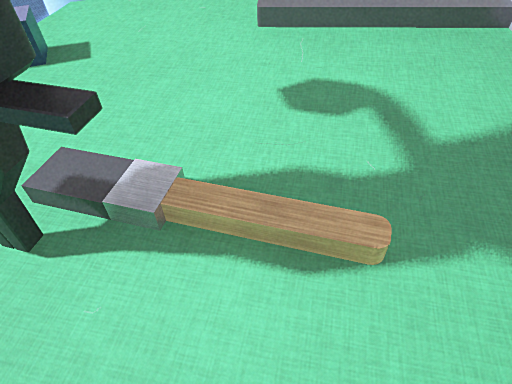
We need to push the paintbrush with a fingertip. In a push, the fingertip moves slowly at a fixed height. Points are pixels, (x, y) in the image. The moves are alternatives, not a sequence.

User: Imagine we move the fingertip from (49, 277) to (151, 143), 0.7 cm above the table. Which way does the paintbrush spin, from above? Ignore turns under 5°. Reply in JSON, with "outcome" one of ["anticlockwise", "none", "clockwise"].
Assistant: {"outcome": "clockwise"}

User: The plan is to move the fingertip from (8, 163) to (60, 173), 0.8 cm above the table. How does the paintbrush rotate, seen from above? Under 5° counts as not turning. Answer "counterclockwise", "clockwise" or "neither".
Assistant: neither

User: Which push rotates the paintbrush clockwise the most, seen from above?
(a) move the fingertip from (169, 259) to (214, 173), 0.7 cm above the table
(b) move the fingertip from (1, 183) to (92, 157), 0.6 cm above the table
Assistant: (b)

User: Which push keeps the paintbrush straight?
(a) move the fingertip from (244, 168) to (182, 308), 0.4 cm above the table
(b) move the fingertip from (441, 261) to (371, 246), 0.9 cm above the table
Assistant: (b)

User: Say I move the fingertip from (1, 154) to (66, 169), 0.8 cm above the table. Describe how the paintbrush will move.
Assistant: It slides along with almost no turn.

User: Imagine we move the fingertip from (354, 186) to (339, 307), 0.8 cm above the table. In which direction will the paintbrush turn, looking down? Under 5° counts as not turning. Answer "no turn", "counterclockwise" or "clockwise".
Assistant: clockwise

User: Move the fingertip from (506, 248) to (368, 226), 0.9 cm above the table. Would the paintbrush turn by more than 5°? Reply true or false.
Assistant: false
